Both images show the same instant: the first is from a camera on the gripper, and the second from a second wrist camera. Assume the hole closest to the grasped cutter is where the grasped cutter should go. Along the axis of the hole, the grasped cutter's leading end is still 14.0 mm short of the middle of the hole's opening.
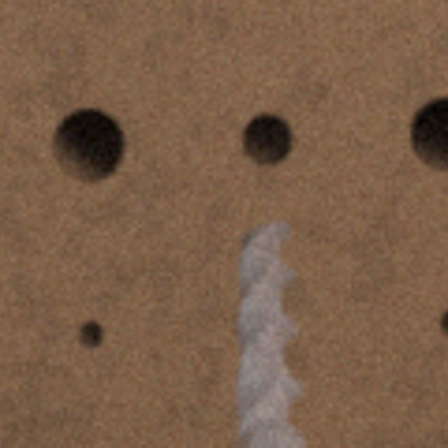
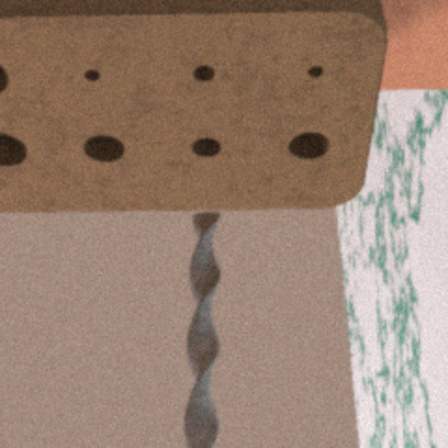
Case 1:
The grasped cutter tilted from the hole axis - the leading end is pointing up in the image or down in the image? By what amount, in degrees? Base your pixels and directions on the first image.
Up, 2 degrees
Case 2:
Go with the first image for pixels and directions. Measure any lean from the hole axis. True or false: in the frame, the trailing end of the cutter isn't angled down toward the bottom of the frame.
False
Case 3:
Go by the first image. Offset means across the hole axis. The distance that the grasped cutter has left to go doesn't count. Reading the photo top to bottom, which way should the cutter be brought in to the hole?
Toward the top
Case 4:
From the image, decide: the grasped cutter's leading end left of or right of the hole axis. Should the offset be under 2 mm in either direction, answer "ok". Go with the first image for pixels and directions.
ok
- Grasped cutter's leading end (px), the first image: (265, 236)
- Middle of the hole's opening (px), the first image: (267, 140)
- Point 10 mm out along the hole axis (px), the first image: (266, 171)
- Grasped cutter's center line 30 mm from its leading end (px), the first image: (269, 411)
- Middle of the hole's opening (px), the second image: (206, 147)
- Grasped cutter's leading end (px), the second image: (206, 216)
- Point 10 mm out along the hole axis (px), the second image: (206, 206)
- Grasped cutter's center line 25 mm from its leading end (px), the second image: (202, 406)
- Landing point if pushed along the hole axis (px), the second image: (206, 130)
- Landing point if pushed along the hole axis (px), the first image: (267, 185)
